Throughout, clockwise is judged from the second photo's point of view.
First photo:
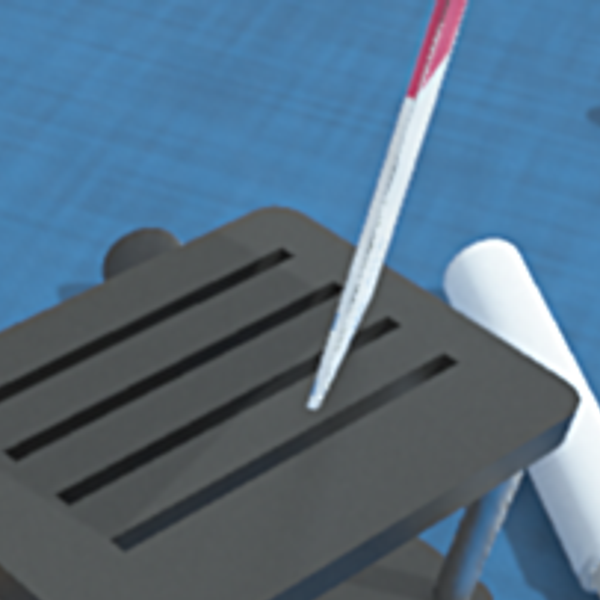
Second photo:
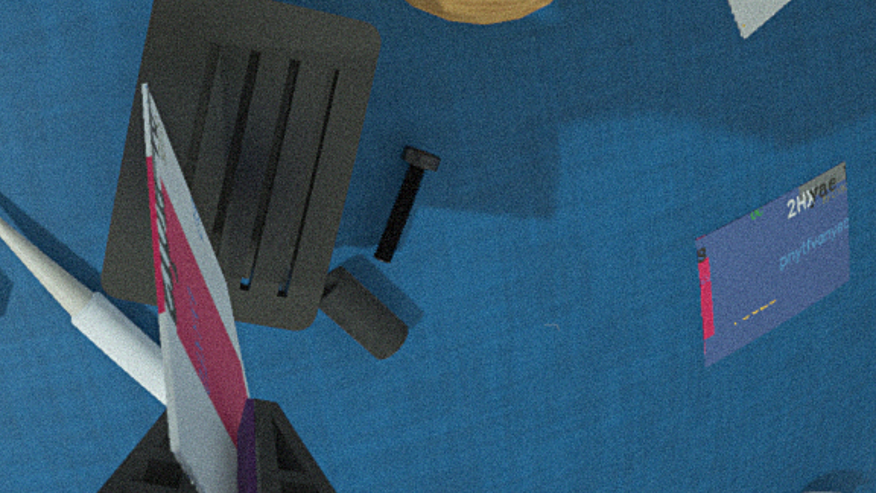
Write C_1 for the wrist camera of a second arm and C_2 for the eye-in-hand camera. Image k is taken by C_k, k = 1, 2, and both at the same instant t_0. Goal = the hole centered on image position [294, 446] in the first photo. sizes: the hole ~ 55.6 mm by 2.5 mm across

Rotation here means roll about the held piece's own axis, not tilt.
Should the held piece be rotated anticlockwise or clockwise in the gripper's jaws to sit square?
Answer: Clockwise
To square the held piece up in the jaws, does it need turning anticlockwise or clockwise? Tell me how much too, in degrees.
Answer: 27.9° clockwise
